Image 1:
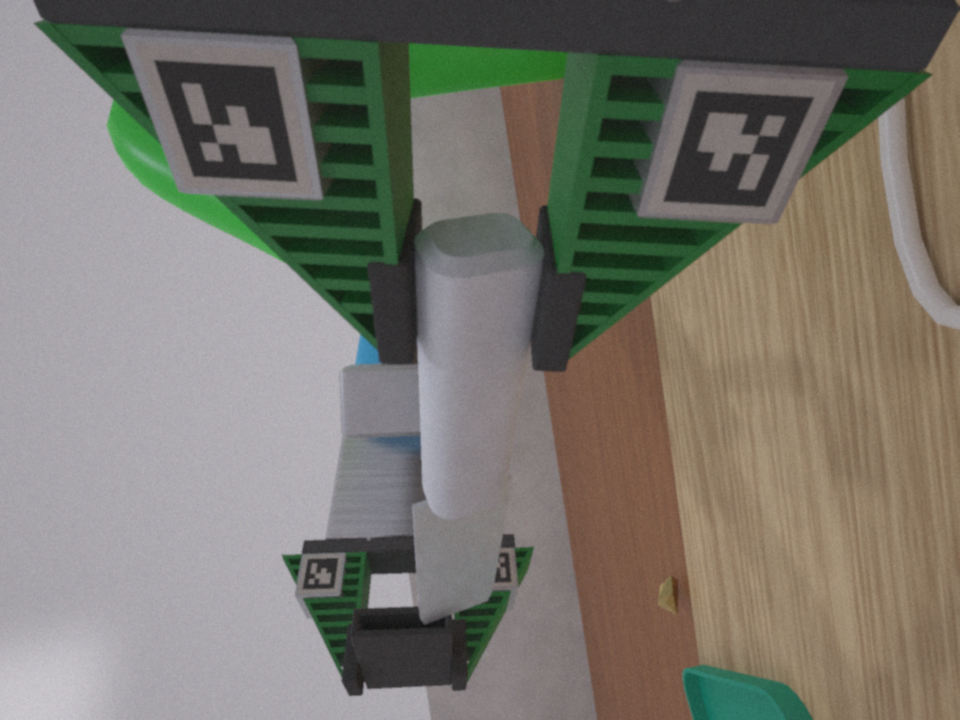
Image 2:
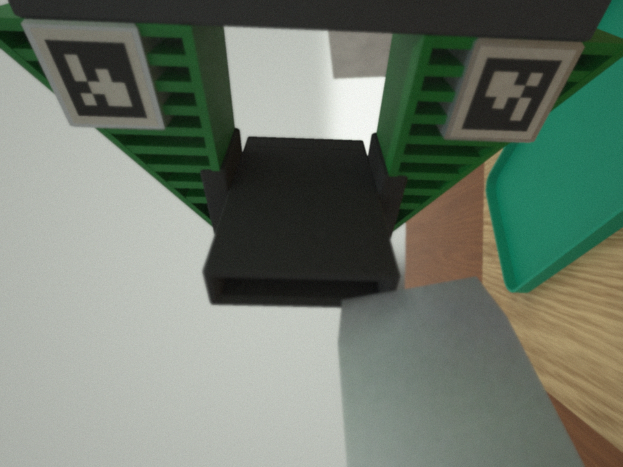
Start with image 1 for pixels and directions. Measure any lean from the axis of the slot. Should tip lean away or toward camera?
toward

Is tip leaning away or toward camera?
away

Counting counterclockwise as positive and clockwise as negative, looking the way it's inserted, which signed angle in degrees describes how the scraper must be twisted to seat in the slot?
-18°

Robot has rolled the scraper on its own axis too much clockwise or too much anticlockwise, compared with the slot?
anticlockwise

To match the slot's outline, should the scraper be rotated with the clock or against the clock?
with

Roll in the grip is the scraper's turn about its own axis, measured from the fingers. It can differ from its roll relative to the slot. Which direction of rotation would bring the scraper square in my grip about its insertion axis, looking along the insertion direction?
Clockwise

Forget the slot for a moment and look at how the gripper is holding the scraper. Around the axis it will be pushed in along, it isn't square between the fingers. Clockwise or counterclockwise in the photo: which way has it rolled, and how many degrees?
counterclockwise, 23 degrees

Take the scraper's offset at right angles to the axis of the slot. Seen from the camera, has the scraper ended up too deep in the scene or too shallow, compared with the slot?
Too deep

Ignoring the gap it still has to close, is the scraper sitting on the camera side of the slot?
No

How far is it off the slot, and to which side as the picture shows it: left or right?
17.8 mm to the right

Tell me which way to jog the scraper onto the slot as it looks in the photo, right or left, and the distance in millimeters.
Left, 17.8 millimeters
